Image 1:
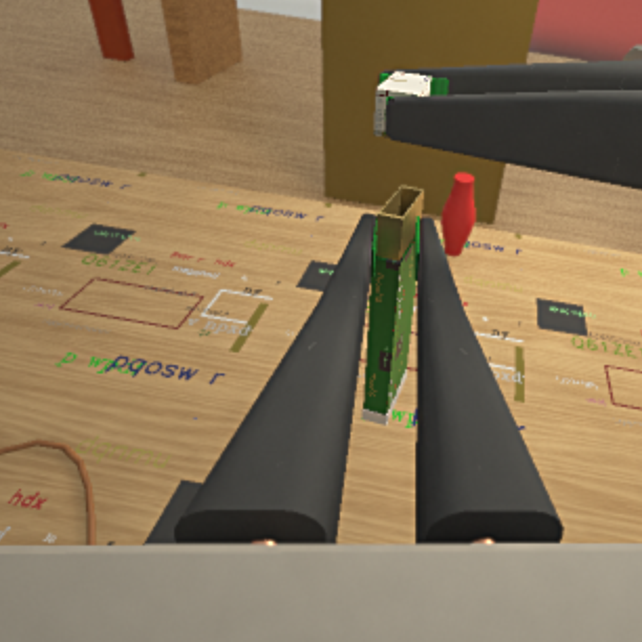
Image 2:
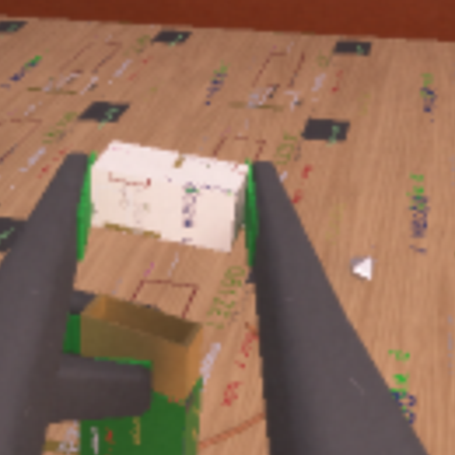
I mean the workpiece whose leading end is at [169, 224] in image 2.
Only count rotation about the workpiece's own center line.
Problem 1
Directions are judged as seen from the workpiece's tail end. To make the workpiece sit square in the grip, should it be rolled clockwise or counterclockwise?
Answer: Counterclockwise
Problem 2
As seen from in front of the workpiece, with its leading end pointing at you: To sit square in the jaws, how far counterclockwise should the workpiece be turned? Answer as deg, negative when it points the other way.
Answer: -16
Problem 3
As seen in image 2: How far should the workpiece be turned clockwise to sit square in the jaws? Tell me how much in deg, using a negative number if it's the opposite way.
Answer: -16
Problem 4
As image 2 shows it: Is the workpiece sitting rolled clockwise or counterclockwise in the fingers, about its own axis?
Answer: Clockwise
